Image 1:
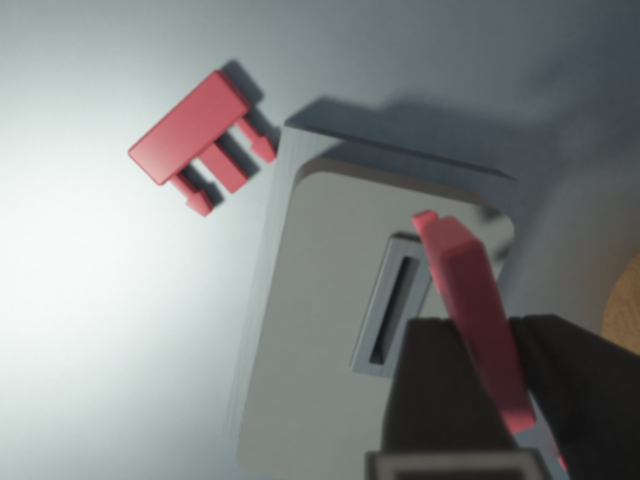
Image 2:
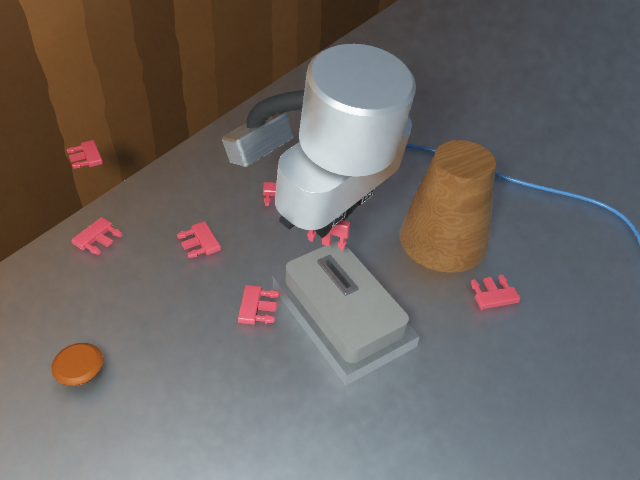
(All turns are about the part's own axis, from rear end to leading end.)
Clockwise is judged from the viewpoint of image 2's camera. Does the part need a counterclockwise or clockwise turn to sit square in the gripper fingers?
Clockwise
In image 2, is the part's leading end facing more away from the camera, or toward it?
Away
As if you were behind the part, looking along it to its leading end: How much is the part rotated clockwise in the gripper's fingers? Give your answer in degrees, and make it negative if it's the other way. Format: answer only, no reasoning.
-21
